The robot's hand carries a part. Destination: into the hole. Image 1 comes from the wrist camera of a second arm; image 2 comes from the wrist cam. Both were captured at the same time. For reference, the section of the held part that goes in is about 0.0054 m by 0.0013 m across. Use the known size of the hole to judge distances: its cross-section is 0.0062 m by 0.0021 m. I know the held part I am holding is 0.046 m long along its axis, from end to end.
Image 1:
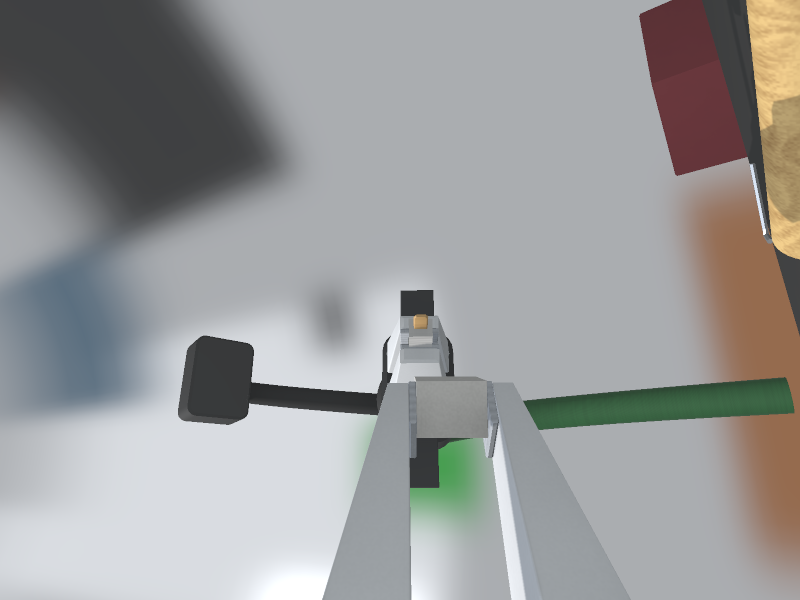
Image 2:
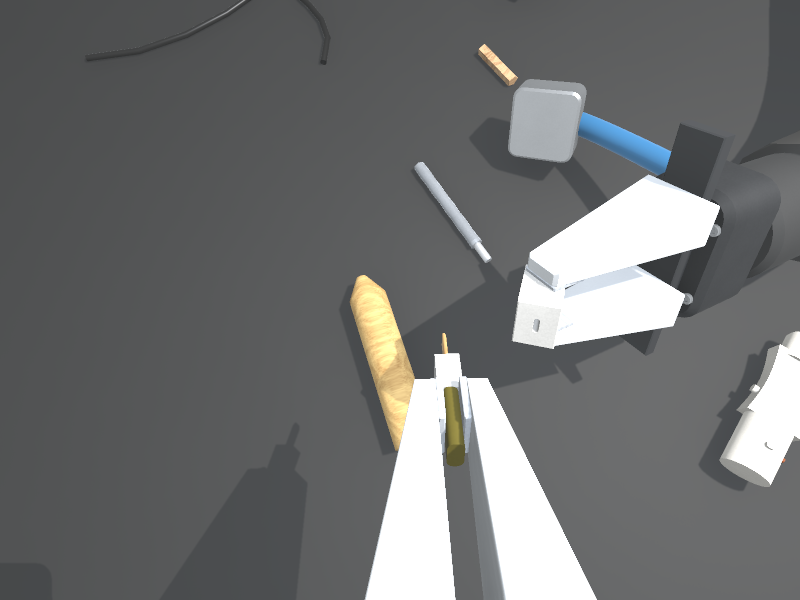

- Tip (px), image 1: (421,315)
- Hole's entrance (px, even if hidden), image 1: (445,400)
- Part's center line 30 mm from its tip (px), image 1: (420,341)
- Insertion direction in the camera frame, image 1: [-0.01, -0.11, -0.99]
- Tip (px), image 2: (443,337)
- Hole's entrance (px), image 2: (536,325)
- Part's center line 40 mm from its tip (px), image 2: (453,436)
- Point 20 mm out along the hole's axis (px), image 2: (529,363)
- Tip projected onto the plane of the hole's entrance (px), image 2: (458,297)
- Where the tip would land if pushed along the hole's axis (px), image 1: (423,311)
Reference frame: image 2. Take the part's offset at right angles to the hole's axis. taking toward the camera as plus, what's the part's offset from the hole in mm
+4 mm
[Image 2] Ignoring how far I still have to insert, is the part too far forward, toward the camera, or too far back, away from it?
It's too far forward.
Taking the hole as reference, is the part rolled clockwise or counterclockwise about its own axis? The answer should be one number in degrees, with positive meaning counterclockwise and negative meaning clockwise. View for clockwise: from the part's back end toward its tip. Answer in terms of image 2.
0
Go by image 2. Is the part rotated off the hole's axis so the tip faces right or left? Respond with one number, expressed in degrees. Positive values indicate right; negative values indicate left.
-18
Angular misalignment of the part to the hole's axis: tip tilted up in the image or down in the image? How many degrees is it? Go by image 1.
Up, 18°
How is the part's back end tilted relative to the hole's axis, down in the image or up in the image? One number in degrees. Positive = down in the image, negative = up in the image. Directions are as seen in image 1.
18
